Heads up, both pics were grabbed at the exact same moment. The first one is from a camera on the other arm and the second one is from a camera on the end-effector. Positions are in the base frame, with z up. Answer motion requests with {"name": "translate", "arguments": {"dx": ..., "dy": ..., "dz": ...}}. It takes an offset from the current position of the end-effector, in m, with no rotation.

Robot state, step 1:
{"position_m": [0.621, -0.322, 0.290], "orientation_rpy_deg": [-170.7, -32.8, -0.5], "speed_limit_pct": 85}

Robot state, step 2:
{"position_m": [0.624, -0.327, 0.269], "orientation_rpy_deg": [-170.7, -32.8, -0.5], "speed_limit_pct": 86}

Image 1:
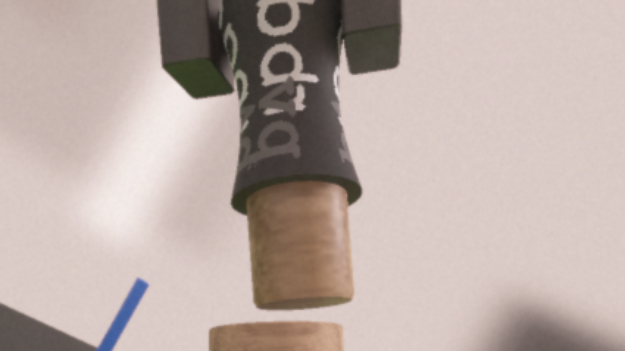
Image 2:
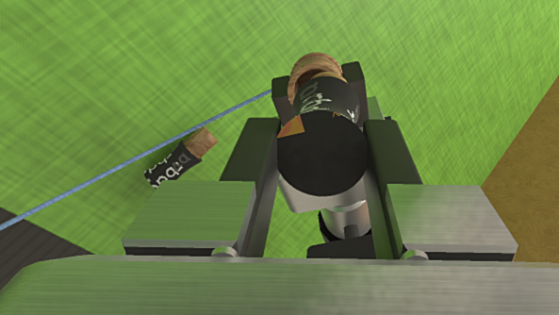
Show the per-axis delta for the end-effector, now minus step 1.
[0.003, -0.005, -0.021]

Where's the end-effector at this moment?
[0.624, -0.327, 0.269]
